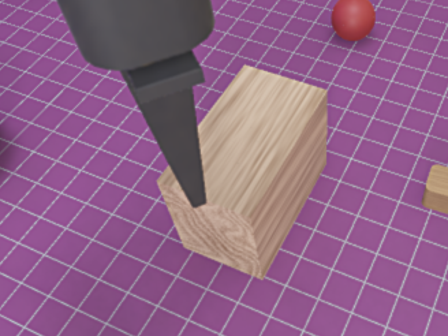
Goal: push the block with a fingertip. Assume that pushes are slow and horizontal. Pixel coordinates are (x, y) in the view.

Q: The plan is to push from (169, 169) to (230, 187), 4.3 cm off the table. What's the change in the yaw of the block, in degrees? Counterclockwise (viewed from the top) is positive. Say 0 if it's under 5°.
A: 25
